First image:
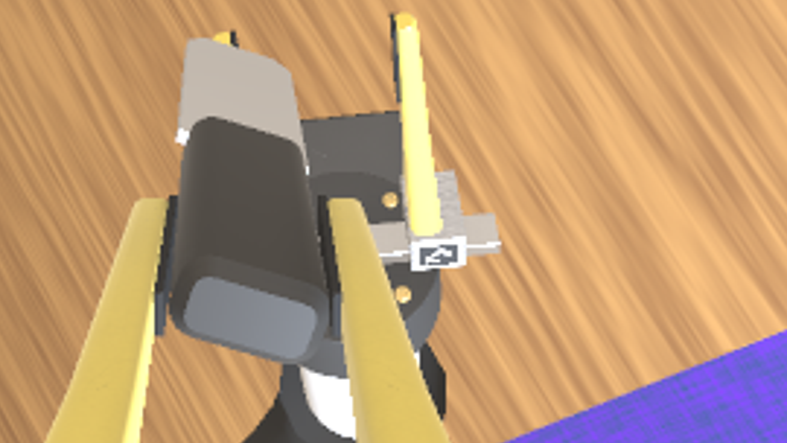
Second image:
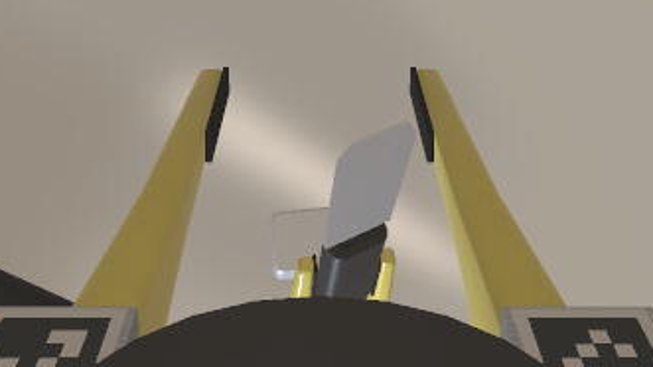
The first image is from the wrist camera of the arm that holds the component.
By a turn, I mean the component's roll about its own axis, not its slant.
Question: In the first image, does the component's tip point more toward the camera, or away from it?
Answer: away
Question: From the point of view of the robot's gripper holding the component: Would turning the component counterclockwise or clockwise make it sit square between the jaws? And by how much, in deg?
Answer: 18° counterclockwise
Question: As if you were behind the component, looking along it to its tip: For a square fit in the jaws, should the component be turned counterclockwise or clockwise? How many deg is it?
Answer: 18° counterclockwise
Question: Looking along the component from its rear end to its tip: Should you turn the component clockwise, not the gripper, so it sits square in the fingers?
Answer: no
